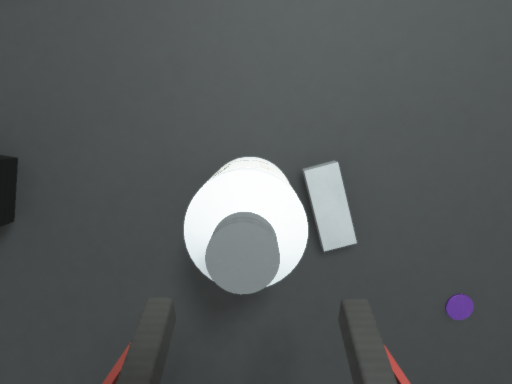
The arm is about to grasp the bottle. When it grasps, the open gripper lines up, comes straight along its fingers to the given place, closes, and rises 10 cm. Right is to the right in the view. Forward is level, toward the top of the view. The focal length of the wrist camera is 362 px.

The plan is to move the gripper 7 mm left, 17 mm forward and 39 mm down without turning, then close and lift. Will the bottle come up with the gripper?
Yes.
